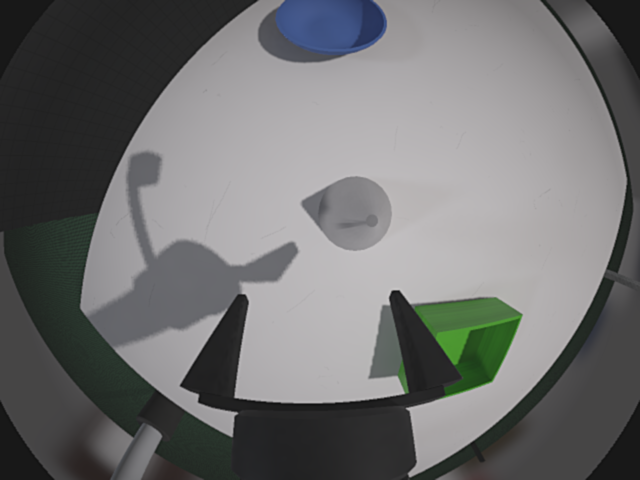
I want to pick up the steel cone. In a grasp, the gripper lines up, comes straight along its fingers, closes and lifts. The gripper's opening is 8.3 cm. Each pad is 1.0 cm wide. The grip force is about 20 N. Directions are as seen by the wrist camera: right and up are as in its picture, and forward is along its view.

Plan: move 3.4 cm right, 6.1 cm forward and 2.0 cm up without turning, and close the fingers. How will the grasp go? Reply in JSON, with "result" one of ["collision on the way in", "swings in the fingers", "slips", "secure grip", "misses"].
{"result": "misses"}

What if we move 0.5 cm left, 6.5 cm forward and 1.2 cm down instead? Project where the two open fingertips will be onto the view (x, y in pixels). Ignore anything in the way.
(265, 292) and (360, 290)

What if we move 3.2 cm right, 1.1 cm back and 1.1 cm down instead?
(300, 325) and (443, 313)

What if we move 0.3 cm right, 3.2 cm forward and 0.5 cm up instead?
(265, 281) and (381, 277)

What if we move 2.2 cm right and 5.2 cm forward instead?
(294, 282) and (395, 278)
